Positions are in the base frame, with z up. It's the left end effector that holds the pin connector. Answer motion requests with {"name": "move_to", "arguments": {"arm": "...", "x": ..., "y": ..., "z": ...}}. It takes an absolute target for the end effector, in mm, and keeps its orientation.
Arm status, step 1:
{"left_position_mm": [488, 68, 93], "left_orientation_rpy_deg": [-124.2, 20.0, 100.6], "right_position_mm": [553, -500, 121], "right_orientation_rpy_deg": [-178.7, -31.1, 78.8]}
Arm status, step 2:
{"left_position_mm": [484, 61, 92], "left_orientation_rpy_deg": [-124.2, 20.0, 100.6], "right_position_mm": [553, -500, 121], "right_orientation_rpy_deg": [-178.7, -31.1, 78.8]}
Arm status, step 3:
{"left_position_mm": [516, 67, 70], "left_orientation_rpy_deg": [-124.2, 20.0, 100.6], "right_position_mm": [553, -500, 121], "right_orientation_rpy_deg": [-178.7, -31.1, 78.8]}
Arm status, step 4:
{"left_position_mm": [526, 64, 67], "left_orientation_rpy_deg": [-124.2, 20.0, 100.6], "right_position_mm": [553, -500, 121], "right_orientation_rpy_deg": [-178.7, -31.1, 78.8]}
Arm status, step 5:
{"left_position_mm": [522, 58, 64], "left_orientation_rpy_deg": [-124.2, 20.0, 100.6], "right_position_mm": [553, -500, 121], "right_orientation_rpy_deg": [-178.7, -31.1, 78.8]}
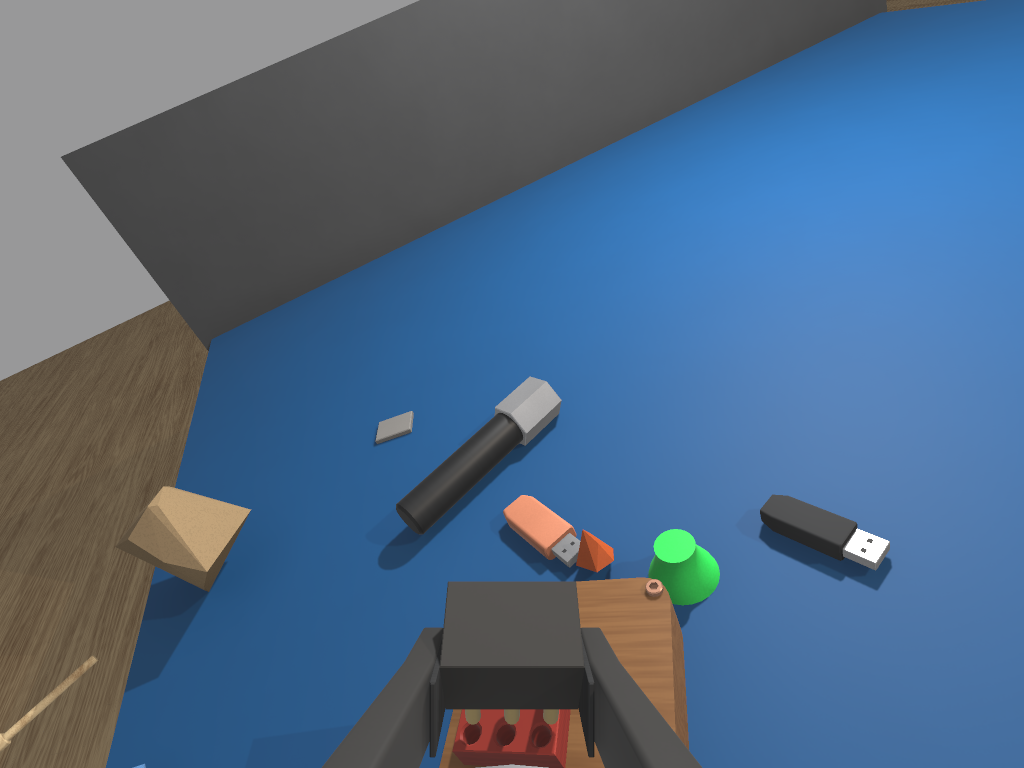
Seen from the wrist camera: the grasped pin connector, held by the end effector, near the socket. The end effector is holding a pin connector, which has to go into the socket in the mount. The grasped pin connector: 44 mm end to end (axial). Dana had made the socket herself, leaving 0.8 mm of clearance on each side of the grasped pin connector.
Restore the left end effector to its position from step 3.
{"name": "move_to", "arguments": {"arm": "left", "x": 516, "y": 67, "z": 70}}
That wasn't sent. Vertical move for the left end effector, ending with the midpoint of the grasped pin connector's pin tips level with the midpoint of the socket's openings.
{"name": "move_to", "arguments": {"arm": "left", "x": 522, "y": 58, "z": 55}}
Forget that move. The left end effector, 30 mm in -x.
{"name": "move_to", "arguments": {"arm": "left", "x": 492, "y": 58, "z": 64}}
